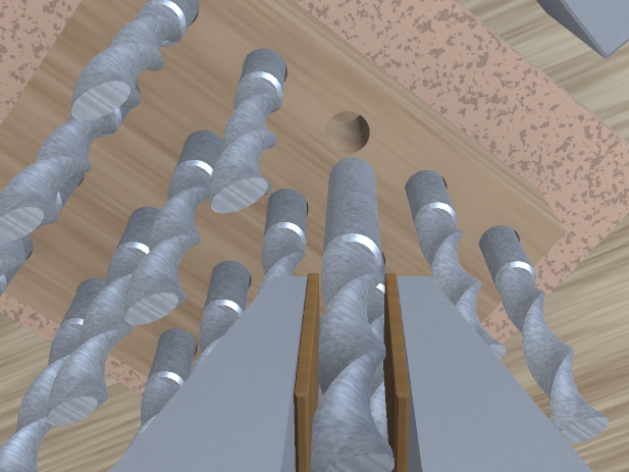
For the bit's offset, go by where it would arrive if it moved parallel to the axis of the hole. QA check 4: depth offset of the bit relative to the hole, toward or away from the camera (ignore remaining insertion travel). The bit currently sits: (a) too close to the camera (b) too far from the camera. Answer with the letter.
b

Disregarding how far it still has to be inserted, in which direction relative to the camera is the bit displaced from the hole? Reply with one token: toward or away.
away

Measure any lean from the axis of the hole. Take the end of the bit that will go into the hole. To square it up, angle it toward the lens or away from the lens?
Toward the lens

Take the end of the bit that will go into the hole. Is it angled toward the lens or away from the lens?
Away from the lens

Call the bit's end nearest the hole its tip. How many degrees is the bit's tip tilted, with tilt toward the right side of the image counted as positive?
2°

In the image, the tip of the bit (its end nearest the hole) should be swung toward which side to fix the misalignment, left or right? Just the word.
left

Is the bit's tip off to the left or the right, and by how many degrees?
The right, 2°
